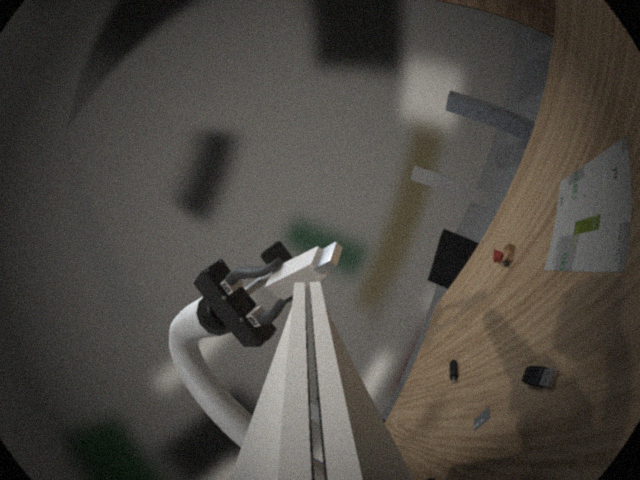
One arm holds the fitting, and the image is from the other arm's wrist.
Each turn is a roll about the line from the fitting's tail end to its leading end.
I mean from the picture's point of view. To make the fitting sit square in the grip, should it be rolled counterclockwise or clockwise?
clockwise
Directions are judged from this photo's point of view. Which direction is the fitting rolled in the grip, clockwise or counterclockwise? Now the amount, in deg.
counterclockwise, 19 deg
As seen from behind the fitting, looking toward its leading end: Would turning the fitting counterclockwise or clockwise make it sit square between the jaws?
counterclockwise
